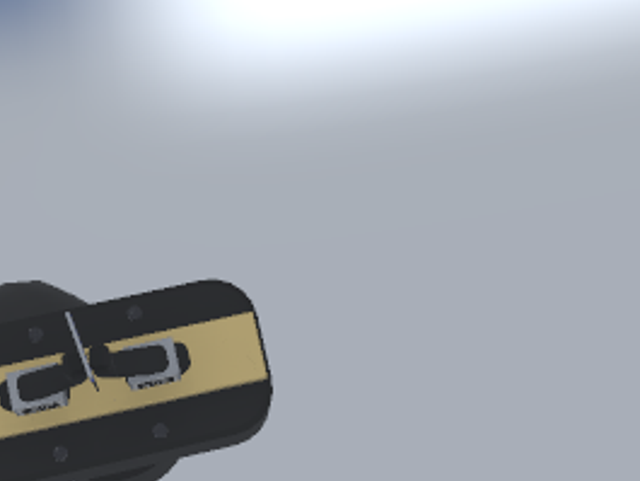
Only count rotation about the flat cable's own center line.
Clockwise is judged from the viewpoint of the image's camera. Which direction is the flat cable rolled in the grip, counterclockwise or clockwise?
Counterclockwise

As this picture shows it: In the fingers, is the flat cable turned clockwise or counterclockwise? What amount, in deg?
8° counterclockwise

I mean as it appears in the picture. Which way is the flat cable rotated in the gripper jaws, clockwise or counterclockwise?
Counterclockwise

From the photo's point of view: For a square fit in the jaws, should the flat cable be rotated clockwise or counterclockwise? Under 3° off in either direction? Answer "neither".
Clockwise
